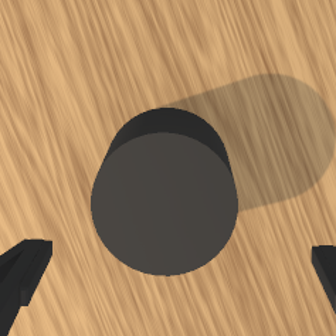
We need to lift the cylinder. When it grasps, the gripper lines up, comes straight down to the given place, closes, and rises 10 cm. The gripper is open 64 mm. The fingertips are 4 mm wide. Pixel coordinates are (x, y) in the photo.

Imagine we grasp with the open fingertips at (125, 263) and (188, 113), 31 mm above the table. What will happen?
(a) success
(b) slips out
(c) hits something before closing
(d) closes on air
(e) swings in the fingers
a
